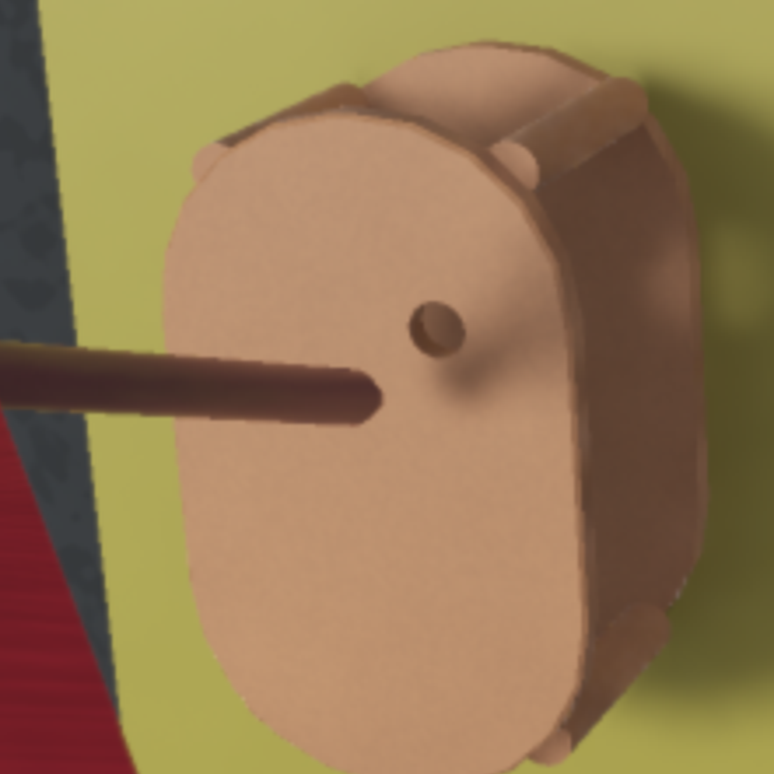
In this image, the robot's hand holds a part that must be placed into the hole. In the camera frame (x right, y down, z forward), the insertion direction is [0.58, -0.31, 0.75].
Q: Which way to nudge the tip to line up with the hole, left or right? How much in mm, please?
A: Right, 2 mm
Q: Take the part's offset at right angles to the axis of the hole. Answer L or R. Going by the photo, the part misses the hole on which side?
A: L
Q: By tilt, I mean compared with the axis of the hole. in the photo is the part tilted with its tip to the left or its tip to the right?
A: right
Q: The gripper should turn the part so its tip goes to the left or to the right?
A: So the tip goes to the left.
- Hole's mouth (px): (436, 330)
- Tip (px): (372, 398)
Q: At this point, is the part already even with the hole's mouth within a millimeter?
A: No
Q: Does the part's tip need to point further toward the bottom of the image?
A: No
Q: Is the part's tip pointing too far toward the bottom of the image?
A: Yes
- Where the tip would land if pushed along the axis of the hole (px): (412, 370)
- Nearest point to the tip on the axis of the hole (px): (396, 358)
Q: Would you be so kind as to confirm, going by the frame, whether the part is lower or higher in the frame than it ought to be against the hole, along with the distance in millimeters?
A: Lower, 4 mm
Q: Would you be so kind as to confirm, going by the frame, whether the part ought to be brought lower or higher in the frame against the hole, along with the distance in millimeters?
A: Higher, 4 mm
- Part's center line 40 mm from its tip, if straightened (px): (124, 575)
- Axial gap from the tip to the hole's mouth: 8 mm
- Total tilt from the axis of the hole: 21 degrees
